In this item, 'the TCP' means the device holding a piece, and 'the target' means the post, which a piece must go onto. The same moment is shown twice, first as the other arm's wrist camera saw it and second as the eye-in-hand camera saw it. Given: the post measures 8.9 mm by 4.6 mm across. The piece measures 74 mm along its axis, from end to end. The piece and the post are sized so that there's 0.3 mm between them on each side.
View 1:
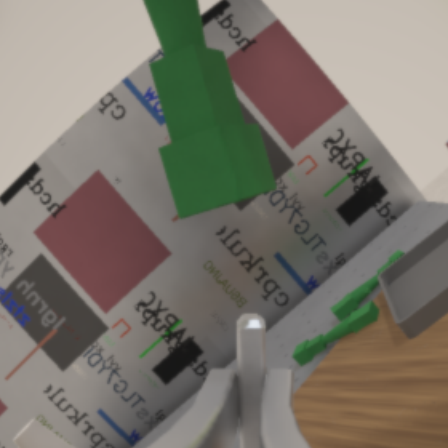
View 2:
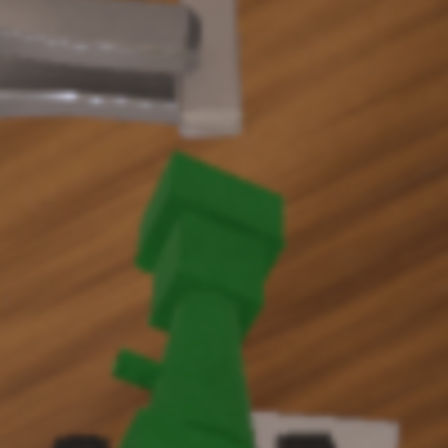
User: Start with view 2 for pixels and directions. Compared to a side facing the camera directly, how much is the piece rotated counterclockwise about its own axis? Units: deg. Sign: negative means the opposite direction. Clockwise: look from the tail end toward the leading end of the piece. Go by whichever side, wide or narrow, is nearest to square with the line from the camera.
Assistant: -21
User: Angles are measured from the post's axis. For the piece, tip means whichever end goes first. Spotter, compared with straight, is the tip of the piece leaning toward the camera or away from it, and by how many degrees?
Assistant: Away from the camera, 16°
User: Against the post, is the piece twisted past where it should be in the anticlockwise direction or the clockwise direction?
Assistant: clockwise
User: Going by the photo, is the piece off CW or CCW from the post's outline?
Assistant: It's off 24° CW.
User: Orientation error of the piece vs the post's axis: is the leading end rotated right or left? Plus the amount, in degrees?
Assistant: 2 deg right
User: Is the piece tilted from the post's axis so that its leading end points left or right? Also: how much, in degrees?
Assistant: 2 deg right
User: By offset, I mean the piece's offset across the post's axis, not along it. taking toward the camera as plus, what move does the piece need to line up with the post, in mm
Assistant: -3.1 mm
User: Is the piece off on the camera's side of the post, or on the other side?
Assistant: the camera's side
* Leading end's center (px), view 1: (230, 203)
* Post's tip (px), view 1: (250, 316)
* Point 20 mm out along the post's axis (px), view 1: (249, 195)
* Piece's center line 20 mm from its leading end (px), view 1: (196, 88)
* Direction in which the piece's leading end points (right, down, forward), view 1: [0.28, 0.94, 0.18]
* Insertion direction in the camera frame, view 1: [0.00, 0.99, 0.11]
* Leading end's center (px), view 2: (212, 208)
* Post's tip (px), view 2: (210, 129)
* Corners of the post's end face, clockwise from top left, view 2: (185, 122), (235, 121), (235, 136), (185, 136)
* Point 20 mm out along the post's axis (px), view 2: (213, 233)
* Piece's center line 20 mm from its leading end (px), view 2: (207, 289)
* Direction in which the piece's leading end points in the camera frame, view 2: [0.04, -0.62, 0.78]
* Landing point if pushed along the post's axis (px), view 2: (209, 111)
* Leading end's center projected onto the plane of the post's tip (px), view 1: (231, 317)
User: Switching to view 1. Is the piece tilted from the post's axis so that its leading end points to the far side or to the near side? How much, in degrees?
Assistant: 3 deg to the far side
